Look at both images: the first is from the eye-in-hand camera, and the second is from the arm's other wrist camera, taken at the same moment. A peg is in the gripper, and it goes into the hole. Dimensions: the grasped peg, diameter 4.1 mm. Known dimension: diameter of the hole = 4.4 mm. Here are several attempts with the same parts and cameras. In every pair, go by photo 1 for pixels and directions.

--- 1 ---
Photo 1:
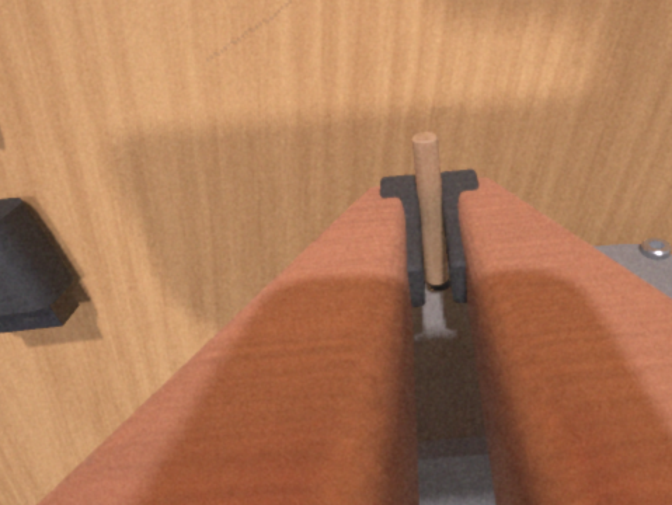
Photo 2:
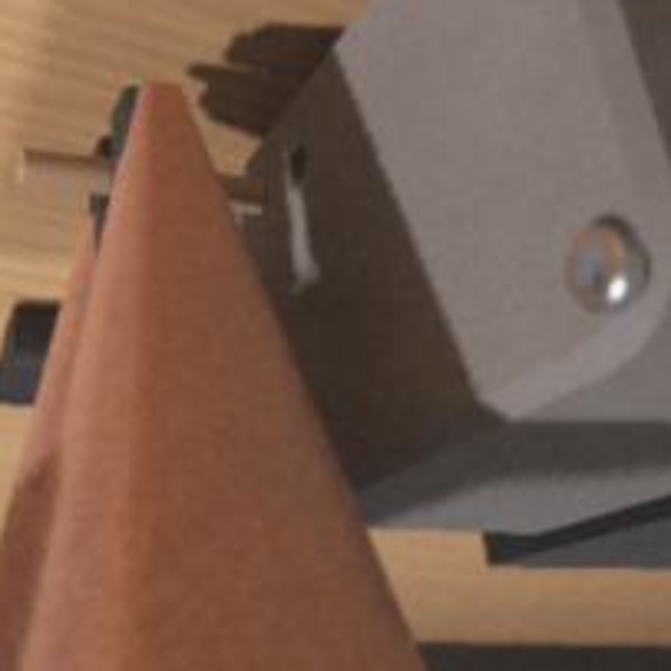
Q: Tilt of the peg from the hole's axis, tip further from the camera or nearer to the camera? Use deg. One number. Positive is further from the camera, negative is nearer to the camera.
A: 0
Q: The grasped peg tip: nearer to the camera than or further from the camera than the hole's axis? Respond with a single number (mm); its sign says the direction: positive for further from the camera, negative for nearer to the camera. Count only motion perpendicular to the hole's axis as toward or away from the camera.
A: -5
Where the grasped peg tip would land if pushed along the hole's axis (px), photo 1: (439, 299)

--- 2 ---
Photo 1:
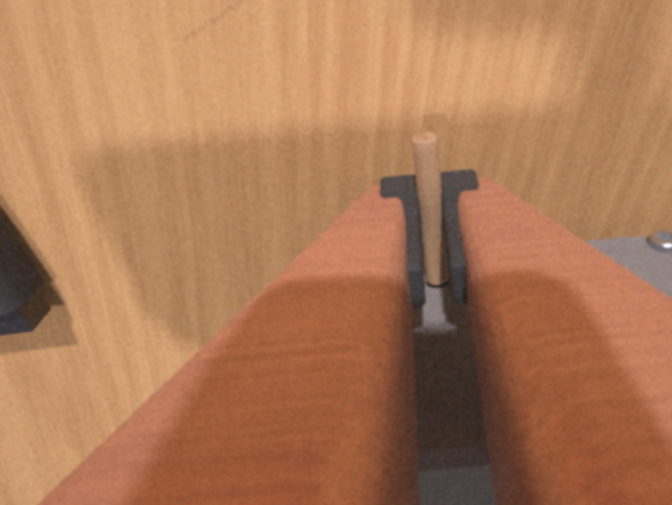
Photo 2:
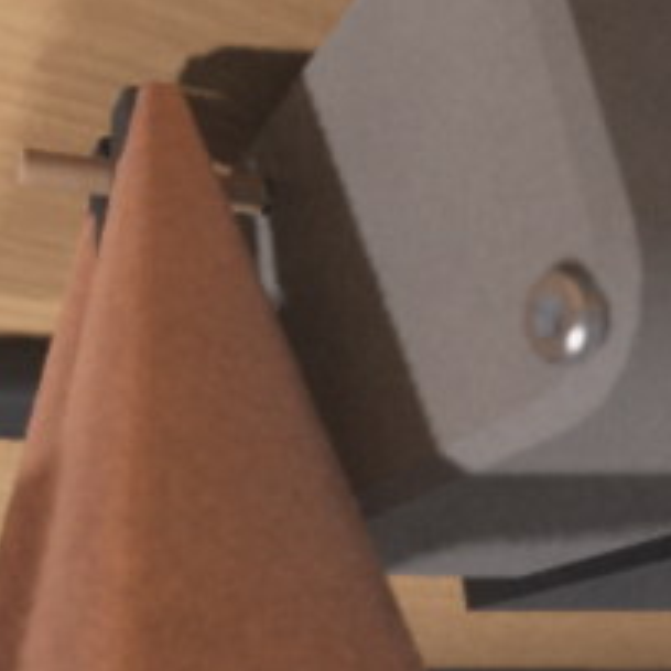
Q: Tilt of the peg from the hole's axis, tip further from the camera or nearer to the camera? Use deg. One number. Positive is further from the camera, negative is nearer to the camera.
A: 0
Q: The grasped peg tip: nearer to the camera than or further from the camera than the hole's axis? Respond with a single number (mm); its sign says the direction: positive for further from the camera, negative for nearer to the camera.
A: 0
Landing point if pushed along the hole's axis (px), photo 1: (437, 280)

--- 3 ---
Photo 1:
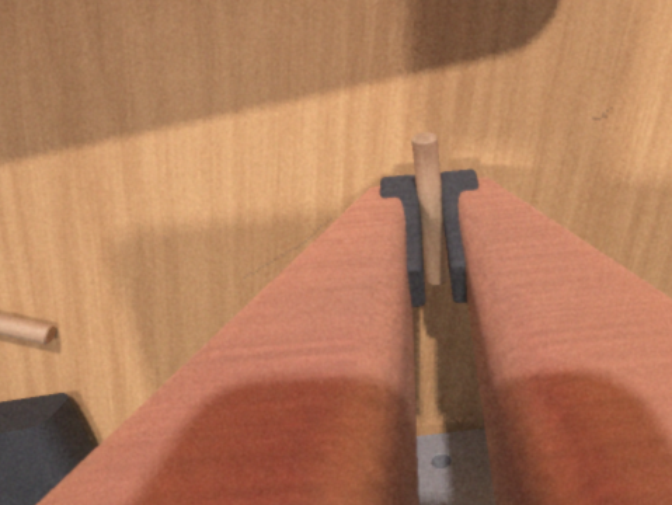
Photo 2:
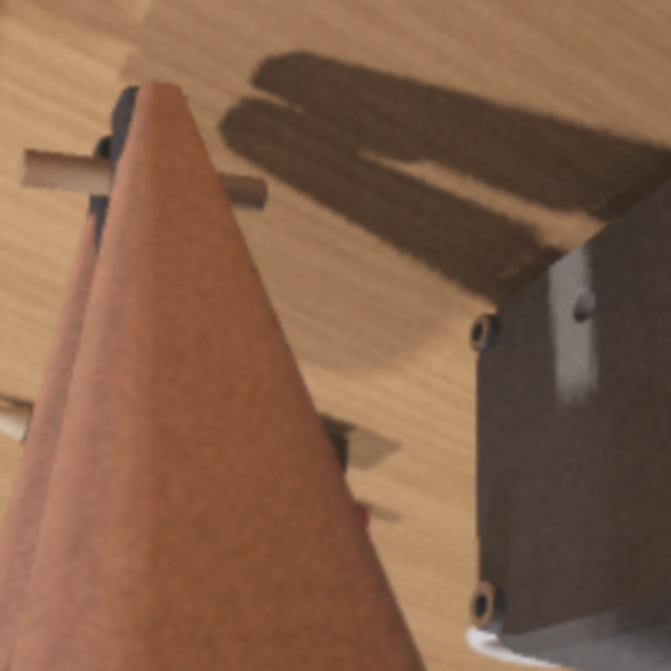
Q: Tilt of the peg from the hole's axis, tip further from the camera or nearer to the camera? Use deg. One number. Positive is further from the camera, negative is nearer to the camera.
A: 13
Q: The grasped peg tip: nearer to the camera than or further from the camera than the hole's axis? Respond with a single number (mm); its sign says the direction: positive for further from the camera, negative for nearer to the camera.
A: -2
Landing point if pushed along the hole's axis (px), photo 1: (455, 464)

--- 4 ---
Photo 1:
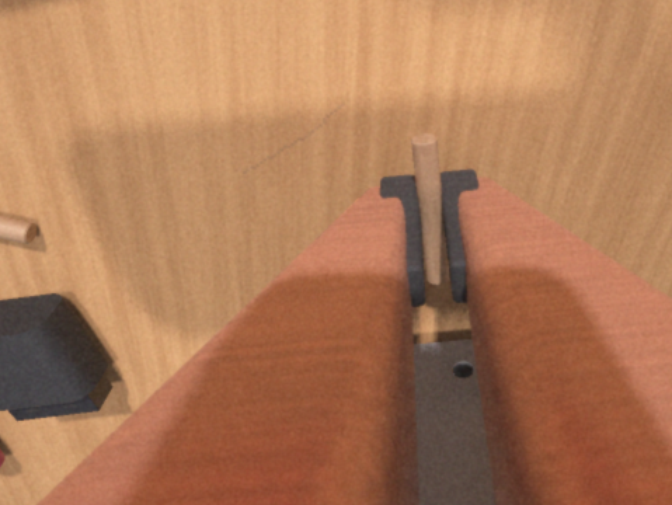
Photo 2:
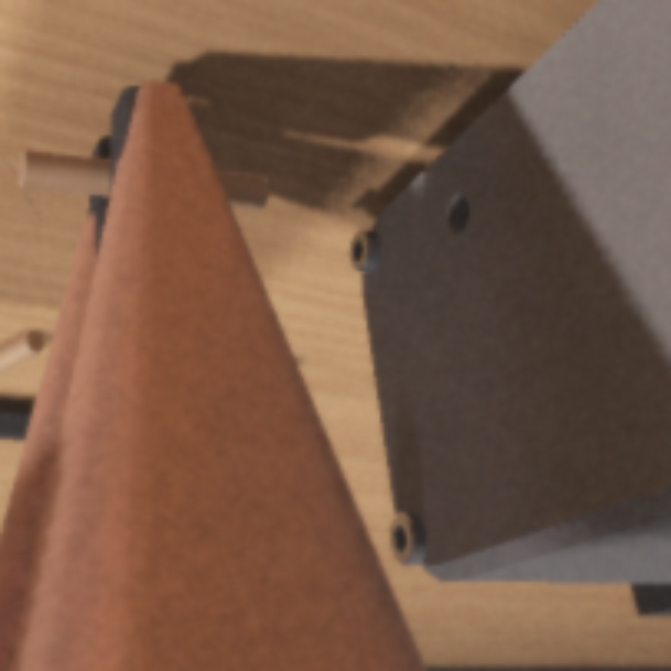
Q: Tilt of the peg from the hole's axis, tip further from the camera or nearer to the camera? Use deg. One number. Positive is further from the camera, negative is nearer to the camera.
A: 1
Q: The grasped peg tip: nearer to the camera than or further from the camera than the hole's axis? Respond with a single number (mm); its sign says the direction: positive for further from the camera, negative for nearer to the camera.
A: 2
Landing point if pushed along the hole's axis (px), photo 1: (445, 365)

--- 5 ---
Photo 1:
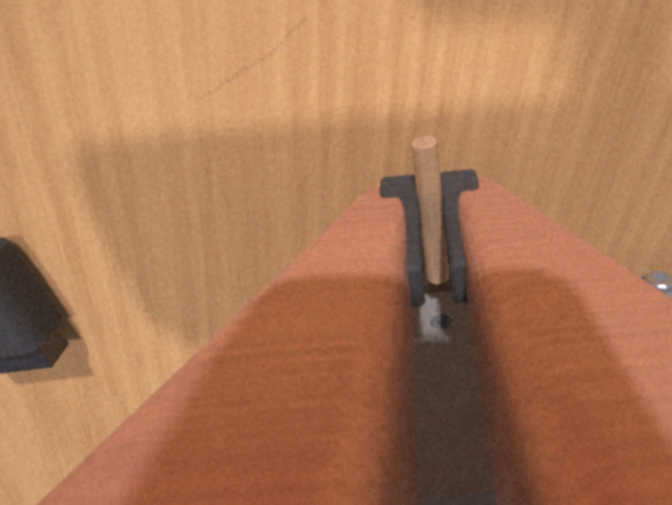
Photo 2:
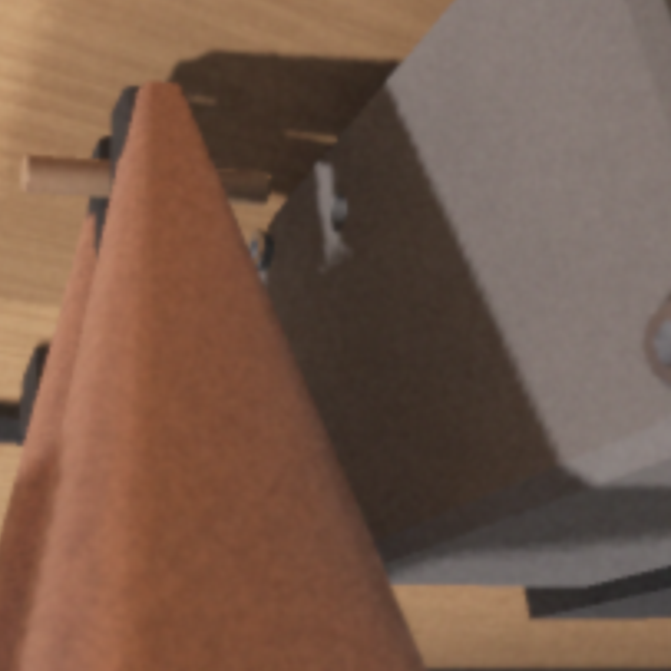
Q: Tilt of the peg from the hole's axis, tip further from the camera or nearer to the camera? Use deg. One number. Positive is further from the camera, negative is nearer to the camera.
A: 3
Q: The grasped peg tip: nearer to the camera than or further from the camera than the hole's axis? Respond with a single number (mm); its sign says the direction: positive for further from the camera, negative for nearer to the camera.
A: 2
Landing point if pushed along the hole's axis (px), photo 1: (441, 313)
